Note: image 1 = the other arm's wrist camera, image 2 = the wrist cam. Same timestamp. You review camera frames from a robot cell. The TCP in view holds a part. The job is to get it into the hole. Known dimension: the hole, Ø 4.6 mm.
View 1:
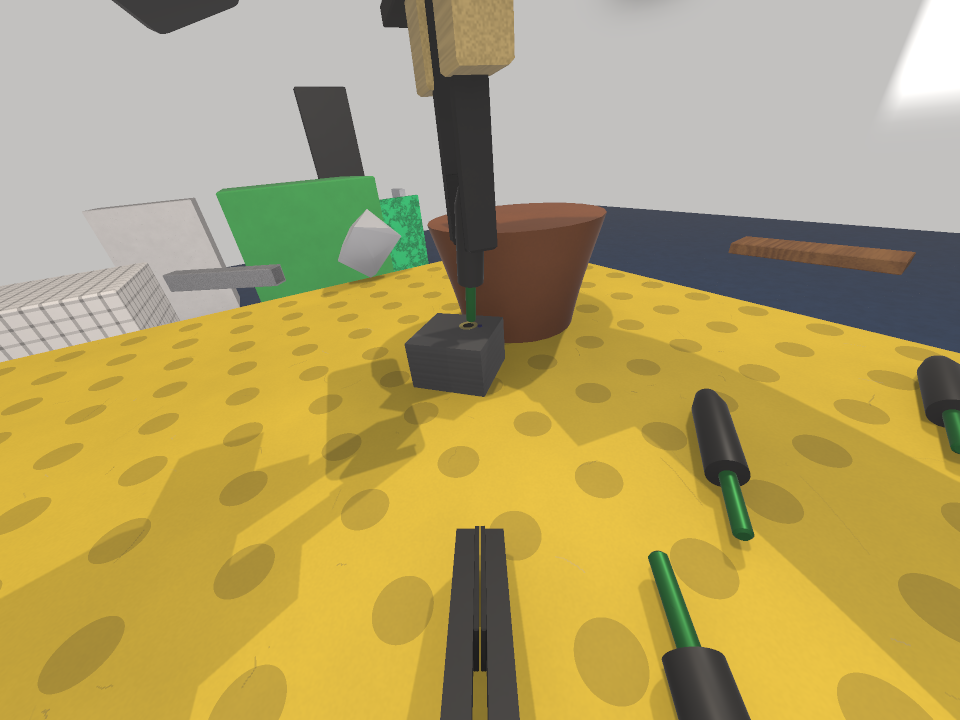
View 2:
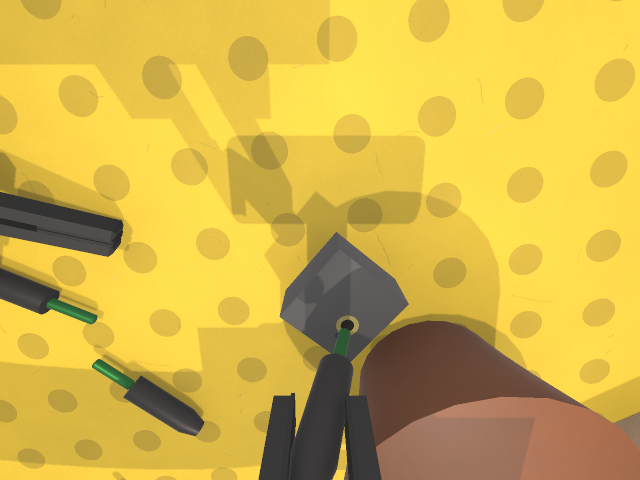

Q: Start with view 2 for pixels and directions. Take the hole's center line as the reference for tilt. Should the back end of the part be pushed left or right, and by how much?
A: Right, 12°
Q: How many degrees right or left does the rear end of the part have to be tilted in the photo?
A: 12° right.
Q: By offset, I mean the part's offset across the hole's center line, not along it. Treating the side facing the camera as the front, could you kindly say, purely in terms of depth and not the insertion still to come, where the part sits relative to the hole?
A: Behind it
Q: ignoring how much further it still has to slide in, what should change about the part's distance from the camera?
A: make it closer
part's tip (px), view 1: (471, 320)
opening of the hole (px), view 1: (468, 325)
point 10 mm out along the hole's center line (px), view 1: (465, 302)
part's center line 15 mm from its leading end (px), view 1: (470, 288)
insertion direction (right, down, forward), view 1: [0.08, 0.86, 0.51]
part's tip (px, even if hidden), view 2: (344, 332)
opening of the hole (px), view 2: (347, 325)
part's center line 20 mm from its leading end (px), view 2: (334, 373)
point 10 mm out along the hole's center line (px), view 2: (350, 343)
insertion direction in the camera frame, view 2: [0.00, -0.29, 0.96]
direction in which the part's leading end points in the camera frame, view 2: [0.21, -0.30, 0.93]
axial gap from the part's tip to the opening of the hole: 2 mm
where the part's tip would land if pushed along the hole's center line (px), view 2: (344, 328)
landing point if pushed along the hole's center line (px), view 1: (471, 325)
